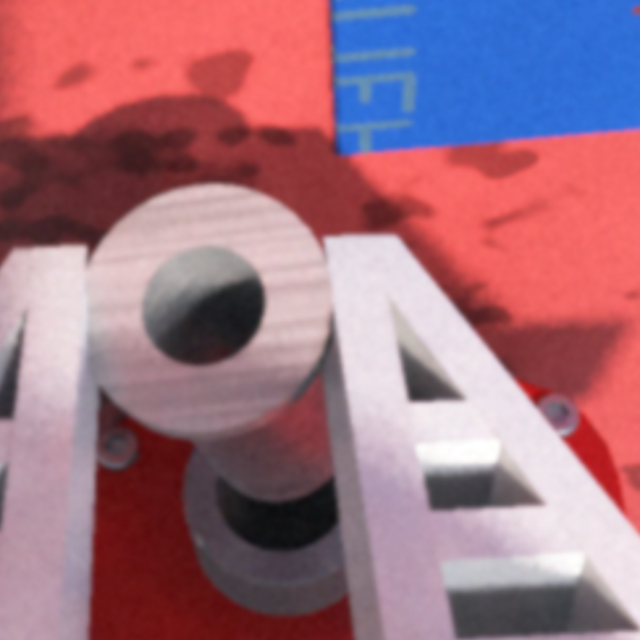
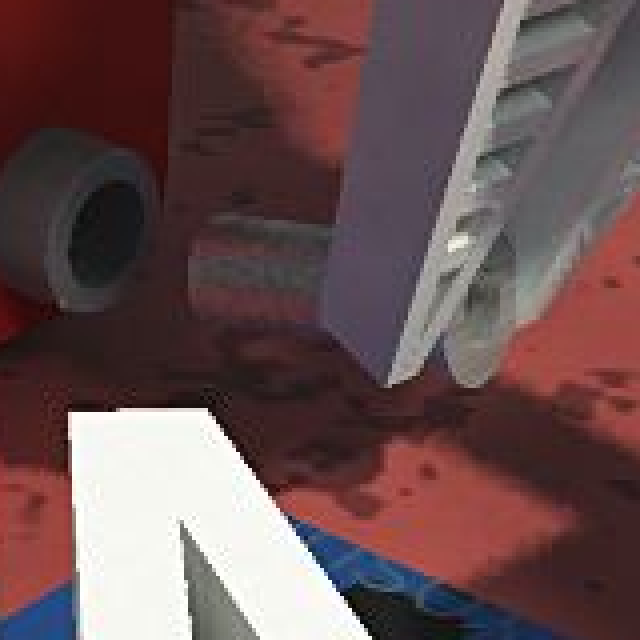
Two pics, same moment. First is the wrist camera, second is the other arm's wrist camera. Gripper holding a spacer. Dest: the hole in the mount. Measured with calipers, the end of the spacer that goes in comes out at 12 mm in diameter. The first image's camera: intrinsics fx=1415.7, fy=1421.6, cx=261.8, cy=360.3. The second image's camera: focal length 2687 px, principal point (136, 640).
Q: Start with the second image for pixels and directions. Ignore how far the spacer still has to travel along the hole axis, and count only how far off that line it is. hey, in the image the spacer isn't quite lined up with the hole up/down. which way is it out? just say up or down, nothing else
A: up

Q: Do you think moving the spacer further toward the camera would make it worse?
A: Yes

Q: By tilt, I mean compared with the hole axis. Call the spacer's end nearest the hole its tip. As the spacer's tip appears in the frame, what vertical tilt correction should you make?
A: Tip tilted up
